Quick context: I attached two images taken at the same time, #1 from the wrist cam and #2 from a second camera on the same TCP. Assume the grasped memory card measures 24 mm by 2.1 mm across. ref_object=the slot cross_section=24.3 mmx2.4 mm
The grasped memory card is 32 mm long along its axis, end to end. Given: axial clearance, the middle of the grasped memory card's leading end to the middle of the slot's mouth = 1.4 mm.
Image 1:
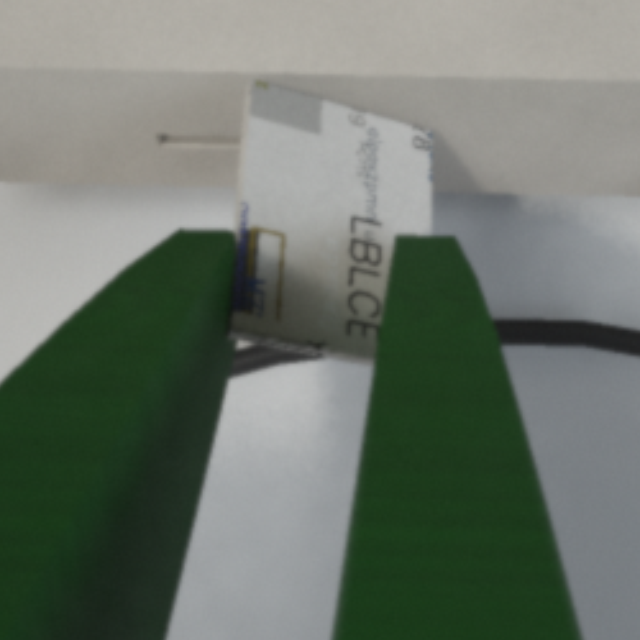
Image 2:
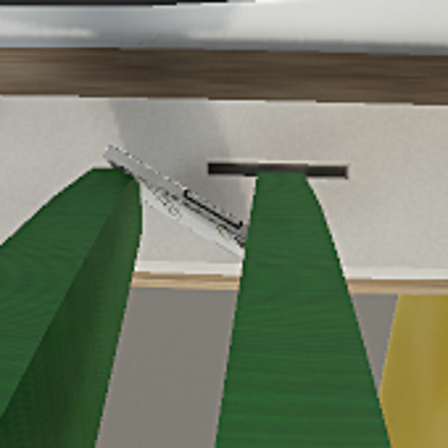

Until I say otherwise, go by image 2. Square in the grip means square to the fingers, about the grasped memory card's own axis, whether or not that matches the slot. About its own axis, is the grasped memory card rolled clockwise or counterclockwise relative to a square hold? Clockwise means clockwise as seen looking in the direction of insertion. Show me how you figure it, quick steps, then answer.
Across its leading end, its midline runs from (199, 235) to (206, 224)
Square in the fingers, that would run from (202, 235) to (203, 223)
So it's rolled about 29° clockwise
Answer: Clockwise
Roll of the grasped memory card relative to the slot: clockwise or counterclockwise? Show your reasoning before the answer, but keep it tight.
Across its leading end, its midline runs from (199, 235) to (206, 224)
Matched to the slot, that would run from (202, 235) to (203, 223)
So it's rolled about 29° clockwise
Answer: Clockwise
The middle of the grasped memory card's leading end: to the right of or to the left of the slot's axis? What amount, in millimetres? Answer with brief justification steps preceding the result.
Leading end at (203, 229), slot at (276, 169)
Gap along the axis ≈ 1.4 mm
Pushed straight in, it lands at (203, 231)
Its miss has a component of 72.0 px left
Scale that way ≈ 5.79 px/mm
Offset = 72.0 / 5.79 = 12.4 mm
Answer: 12.4 mm left
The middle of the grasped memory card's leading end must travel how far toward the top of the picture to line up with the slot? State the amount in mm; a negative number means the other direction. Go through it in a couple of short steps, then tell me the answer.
Leading end at (203, 229), slot at (276, 169)
Gap along the axis ≈ 1.4 mm
Pushed straight in, it lands at (203, 231)
Its miss has a component of 61.8 px toward the bottom of the picture
Scale that way ≈ 5.69 px/mm
Offset = 61.8 / 5.69 = 10.9 mm
Answer: 10.9
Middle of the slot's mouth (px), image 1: (254, 143)
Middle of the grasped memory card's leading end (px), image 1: (341, 109)
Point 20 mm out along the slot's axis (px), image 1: (239, 283)
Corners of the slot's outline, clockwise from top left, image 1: (159, 136), (346, 140), (347, 150), (162, 145)
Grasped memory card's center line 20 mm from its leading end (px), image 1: (334, 257)
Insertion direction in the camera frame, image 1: [0.02, -0.89, 0.46]
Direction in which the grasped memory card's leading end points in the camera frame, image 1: [0.00, -0.88, 0.47]
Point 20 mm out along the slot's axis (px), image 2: (274, 139)
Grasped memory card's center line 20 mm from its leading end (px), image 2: (188, 208)
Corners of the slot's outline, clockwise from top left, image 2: (207, 160), (346, 164), (346, 178), (206, 174)
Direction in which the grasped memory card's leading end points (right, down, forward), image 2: [0.03, 0.24, 0.97]
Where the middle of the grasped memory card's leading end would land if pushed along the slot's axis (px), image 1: (341, 99)
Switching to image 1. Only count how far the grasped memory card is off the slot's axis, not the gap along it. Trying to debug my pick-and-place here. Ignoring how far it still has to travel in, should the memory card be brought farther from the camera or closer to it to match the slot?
Farther
